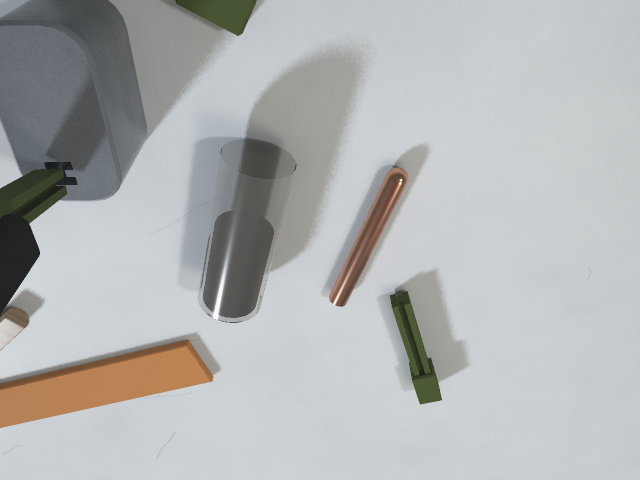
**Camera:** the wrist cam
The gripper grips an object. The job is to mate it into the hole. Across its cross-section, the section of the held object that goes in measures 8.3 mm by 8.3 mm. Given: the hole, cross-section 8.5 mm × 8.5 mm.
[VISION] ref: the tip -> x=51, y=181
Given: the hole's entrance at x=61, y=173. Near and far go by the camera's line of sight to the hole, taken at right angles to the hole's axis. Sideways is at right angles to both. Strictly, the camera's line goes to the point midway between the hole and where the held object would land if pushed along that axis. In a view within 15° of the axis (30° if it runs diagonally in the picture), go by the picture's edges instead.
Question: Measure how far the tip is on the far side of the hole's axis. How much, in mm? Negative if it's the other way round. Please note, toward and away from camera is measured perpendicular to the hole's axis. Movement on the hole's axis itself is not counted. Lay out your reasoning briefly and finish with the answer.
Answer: Tip at x=51, y=181, hole at x=61, y=173
Gap along the axis ≈ 3.6 mm
Pushed straight in, it lands at x=55, y=175
Its miss has a component of 4.8 px further from the camera
Scale that way ≈ 2.49 px/mm
Offset = 4.8 / 2.49 = 1.9 mm
So: 1.9

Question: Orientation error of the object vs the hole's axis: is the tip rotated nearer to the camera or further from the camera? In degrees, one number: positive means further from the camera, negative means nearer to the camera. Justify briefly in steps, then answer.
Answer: Tip at x=51, y=181
30 mm back along its center line: x=13, y=206
If it were straight, that would be at x=7, y=239
The difference has a component of 26.7 px nearer to the camera
At about 2.79 px/mm, that's 26.7 / 2.79 = 9.6 mm
Its back end leans asin(9.6 / 30) = 19° that way, so its tip points further from the camera
So: 19

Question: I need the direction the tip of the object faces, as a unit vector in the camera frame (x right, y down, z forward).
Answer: [-0.13, -0.31, 0.94]
